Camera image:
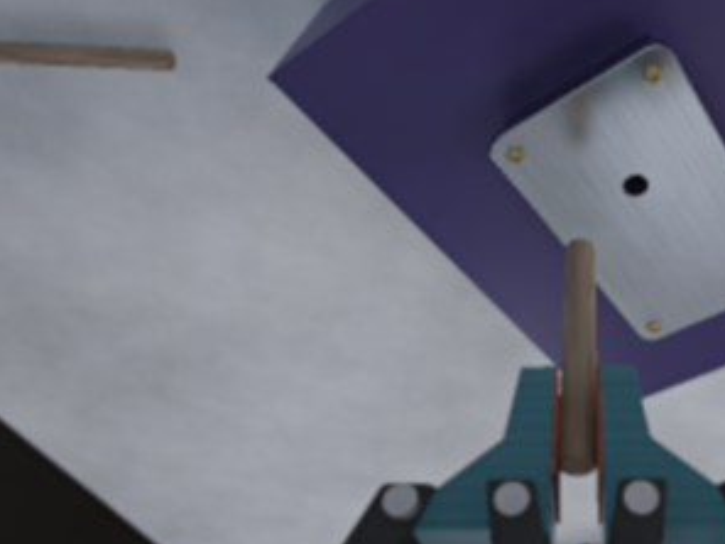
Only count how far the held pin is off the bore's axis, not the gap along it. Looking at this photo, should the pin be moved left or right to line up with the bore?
It should be moved right.
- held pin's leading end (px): (580, 248)
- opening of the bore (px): (635, 185)
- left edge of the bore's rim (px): (622, 186)
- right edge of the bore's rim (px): (649, 184)
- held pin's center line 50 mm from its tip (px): (577, 452)
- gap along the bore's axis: 24.0 mm
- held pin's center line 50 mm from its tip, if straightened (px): (580, 448)
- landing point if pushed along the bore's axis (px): (580, 185)
